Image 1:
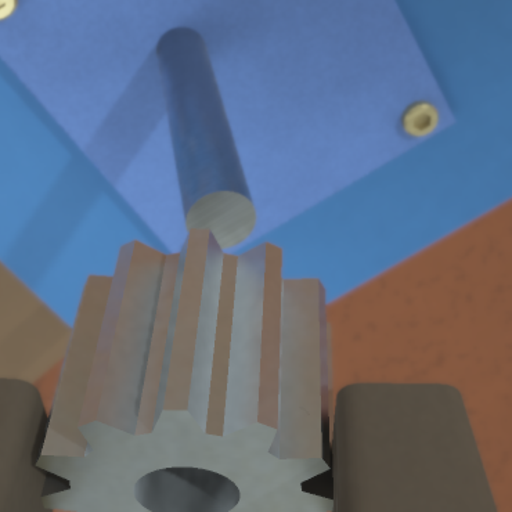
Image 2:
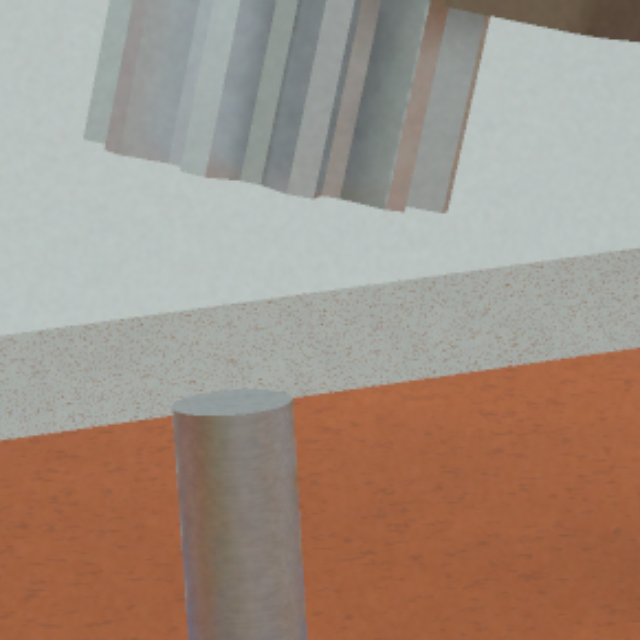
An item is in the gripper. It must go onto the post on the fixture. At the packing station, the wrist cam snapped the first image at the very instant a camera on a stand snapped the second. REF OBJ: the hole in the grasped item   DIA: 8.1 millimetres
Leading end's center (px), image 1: (207, 315)
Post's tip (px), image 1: (221, 220)
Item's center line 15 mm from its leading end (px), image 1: (189, 471)
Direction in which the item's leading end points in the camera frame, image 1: [0.00, -0.63, 0.77]
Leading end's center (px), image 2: (265, 173)
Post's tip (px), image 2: (232, 402)
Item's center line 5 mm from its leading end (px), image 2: (282, 92)
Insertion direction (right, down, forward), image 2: [0.08, 0.95, 0.32]
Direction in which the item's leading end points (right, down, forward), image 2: [-0.19, 0.95, 0.27]
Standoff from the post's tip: 14.4 mm
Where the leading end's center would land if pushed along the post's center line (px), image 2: (279, 403)
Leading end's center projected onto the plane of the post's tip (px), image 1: (191, 224)
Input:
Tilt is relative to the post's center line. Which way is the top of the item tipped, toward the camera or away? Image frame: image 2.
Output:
away
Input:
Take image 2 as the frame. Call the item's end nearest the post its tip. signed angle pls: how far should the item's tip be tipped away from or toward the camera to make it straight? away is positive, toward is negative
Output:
+3°
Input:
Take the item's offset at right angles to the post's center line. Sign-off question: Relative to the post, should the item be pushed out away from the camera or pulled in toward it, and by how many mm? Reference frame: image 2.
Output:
Out away from the camera, 1.3 mm
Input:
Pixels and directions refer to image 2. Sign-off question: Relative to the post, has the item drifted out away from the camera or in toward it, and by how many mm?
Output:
In toward the camera, 1.3 mm
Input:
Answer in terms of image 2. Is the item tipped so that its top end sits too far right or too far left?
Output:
right
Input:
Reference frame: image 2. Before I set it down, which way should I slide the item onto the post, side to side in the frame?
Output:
Left
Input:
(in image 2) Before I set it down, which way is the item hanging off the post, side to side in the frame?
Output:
Right
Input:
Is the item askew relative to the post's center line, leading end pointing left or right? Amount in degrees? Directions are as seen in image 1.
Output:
Right, 13 deg
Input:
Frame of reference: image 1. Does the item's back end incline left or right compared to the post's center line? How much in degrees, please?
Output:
Left, 13 deg
